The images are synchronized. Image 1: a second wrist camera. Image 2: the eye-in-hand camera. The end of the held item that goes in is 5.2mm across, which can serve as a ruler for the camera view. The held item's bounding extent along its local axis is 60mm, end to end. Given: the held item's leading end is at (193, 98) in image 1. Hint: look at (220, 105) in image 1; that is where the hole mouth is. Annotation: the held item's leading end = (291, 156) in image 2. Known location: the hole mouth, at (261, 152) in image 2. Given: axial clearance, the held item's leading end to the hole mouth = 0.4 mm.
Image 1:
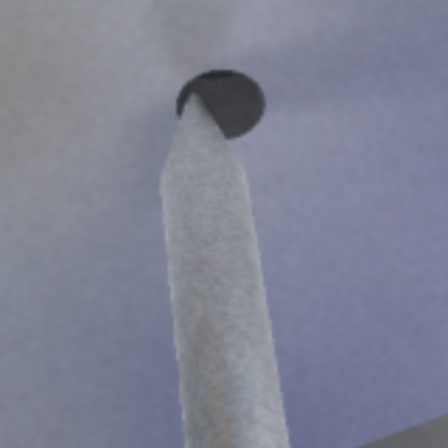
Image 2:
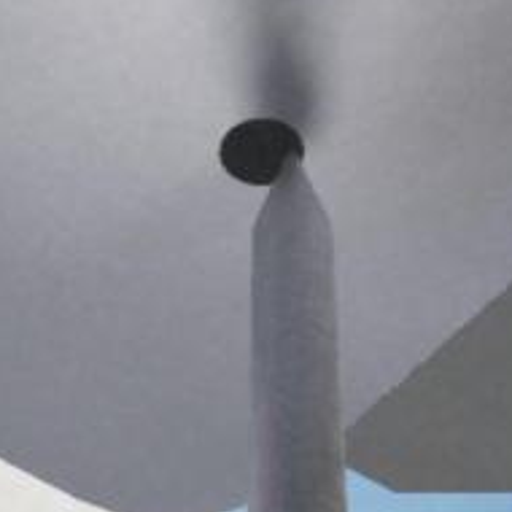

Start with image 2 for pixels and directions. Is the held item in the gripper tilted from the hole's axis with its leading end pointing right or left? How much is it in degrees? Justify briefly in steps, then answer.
Leading end at (291, 156)
20 mm back along its center line: (295, 376)
If it were straight, that would be at (308, 377)
The difference has a component of 13.1 px left
At about 17.54 px/mm, that's 13.1 / 17.54 = 0.7 mm
Its tail end leans asin(0.7 / 20) = 2° that way, so its leading end points right
Answer: right, 2°
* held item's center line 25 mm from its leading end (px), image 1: (232, 406)
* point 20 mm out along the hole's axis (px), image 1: (243, 334)
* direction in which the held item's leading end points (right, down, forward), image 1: [-0.05, -0.50, 0.86]
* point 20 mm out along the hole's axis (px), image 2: (272, 371)
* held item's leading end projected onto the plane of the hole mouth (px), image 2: (291, 152)
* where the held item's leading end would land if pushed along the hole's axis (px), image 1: (192, 94)
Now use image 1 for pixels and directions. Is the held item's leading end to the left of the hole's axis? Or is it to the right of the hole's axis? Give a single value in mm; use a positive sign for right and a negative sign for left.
-1.7
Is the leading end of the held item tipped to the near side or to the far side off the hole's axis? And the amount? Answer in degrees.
near side, 1°
